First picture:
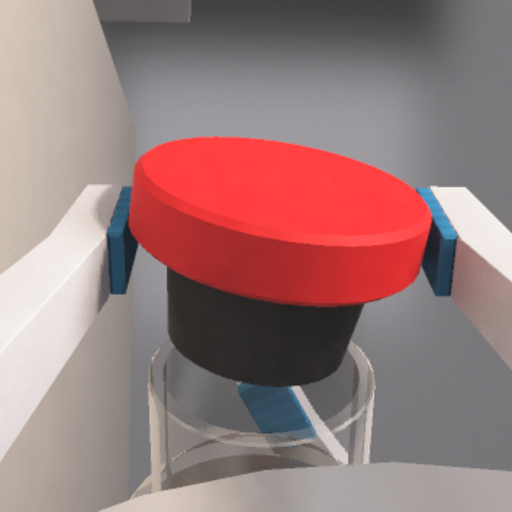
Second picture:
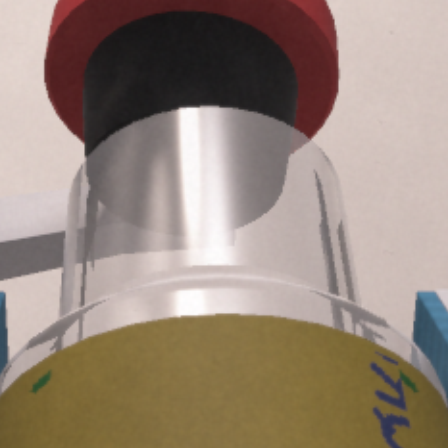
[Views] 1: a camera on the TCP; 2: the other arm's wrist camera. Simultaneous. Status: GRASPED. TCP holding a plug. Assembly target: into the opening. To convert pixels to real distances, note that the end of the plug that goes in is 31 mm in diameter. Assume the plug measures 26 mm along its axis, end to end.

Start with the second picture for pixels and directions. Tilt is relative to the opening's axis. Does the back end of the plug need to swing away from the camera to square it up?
Yes
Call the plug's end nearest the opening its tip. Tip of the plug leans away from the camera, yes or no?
Yes
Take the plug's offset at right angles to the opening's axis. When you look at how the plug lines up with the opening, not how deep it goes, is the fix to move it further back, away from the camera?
No
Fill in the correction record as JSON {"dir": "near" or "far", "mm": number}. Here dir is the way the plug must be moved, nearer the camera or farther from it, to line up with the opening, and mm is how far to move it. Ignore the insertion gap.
{"dir": "near", "mm": 0.9}
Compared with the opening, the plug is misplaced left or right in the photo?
Left
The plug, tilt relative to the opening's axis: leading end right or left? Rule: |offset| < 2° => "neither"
Left
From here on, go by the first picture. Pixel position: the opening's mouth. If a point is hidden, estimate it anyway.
(260, 368)
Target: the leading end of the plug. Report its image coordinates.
(255, 336)
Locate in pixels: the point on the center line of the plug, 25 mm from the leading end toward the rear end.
(282, 185)
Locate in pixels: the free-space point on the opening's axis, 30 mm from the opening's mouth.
(264, 197)
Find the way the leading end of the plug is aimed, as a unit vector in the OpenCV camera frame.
[-0.15, 0.95, 0.29]
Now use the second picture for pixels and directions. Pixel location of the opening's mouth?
(205, 212)
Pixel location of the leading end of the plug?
(185, 178)
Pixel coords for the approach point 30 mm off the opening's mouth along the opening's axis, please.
(199, 73)
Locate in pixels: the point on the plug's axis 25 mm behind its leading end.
(192, 49)
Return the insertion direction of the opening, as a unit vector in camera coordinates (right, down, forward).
[0.01, 0.73, -0.68]
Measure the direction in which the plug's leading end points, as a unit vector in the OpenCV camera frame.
[-0.06, 0.82, -0.57]
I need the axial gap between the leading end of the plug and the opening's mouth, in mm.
7.7 mm
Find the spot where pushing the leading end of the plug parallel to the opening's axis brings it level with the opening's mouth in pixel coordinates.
(186, 217)
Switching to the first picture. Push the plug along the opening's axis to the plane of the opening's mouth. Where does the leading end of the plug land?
(254, 378)
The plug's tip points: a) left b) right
a
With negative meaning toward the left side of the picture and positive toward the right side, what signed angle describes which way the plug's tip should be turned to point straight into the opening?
+8.2°
